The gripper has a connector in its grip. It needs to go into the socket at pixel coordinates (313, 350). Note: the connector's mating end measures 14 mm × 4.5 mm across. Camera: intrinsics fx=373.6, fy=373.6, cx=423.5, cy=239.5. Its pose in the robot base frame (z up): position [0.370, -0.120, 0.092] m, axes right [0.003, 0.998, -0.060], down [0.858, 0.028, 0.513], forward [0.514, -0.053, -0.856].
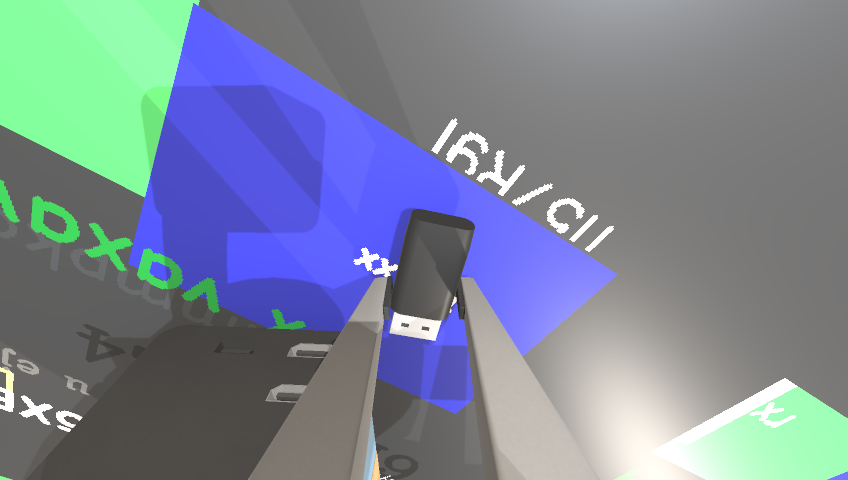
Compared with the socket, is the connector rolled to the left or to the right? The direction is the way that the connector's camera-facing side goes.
right

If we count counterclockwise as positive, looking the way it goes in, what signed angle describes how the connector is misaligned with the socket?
3°

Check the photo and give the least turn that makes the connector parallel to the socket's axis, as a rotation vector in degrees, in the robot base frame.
[0, 4, 13]
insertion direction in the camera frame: [0.00, 0.86, 0.51]
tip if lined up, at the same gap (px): (308,330)
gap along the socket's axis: 8.9 mm

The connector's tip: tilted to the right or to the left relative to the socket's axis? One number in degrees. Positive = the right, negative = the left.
-13

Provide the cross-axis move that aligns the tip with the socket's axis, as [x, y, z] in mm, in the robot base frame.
[0.0, -31.9, 0.8]
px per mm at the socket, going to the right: 3.3

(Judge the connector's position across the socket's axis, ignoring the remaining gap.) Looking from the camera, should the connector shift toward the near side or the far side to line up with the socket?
Far side

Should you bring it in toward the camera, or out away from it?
Out away from it
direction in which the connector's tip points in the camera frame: [-0.22, 0.86, 0.45]
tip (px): (412,332)
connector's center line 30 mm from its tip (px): (435,248)
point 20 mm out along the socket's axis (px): (302,302)

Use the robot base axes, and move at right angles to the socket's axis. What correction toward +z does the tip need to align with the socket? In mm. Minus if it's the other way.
0.8

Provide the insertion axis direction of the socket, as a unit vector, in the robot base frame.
[1.00, 0.00, 0.00]
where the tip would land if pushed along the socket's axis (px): (413,353)
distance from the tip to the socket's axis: 31.9 mm
